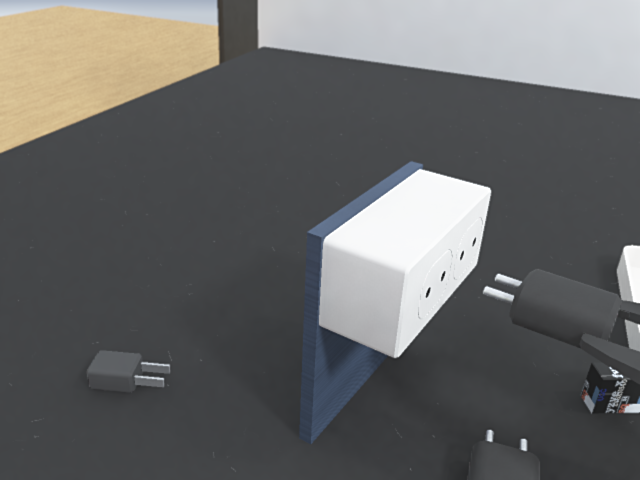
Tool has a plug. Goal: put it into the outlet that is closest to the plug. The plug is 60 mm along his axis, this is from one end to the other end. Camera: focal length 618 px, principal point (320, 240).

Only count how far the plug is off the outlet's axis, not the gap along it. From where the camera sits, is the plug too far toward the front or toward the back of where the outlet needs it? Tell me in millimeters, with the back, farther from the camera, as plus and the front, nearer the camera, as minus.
+12.7 mm

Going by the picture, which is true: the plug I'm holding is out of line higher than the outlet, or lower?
higher

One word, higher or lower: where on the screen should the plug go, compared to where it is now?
lower

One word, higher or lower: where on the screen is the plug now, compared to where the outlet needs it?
higher
